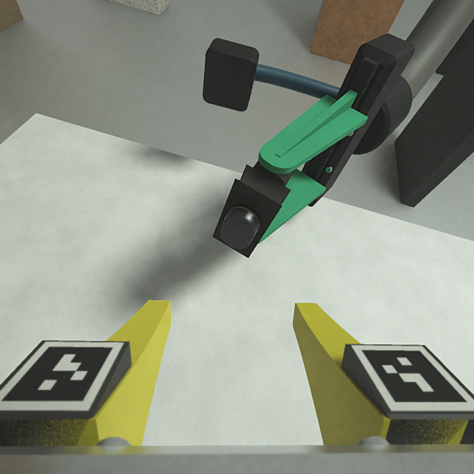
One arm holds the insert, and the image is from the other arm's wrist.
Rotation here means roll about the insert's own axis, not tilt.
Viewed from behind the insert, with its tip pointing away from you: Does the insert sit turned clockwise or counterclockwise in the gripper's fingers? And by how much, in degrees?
6° counterclockwise
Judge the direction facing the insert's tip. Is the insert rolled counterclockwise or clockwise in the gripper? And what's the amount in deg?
6° clockwise
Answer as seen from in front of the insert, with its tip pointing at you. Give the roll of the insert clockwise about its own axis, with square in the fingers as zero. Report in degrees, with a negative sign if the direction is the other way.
6
